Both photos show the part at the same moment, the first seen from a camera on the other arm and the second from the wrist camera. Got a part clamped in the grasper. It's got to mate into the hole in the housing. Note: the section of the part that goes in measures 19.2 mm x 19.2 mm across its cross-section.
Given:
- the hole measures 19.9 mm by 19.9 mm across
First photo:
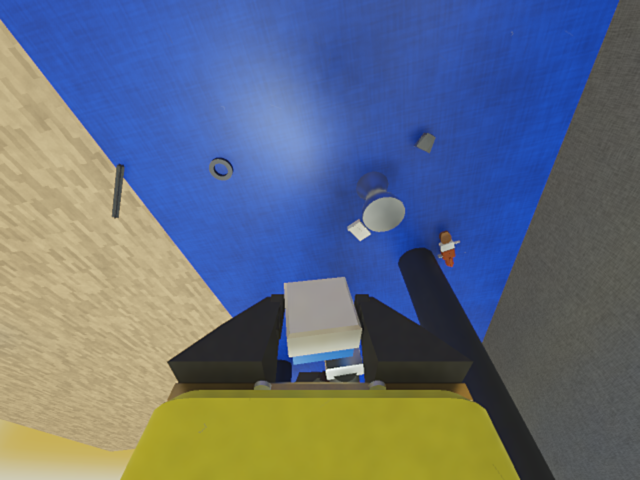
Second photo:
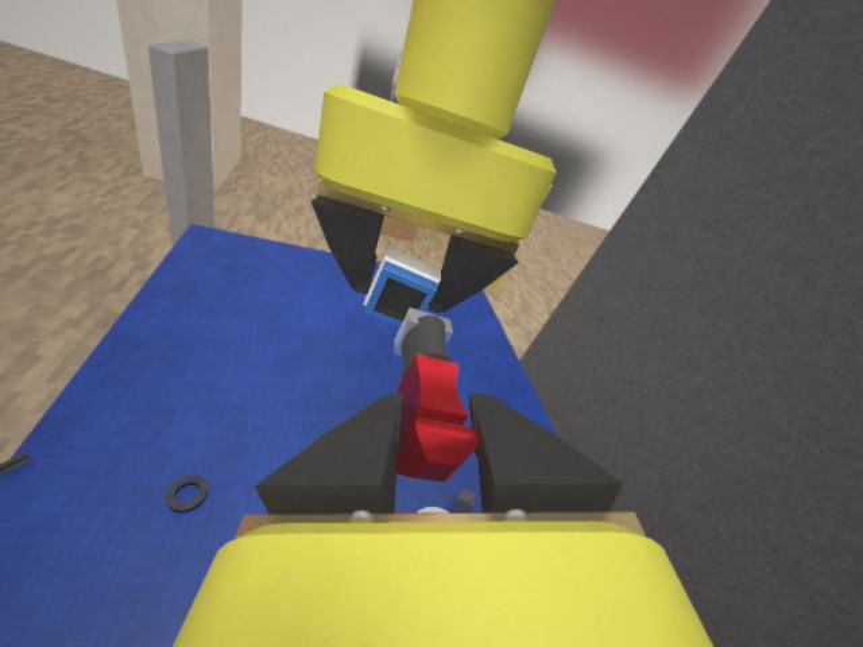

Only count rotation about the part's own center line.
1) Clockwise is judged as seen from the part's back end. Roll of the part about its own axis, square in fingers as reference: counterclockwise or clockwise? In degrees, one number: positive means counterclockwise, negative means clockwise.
-24
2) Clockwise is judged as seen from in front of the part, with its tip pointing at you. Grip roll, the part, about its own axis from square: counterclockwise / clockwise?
counterclockwise
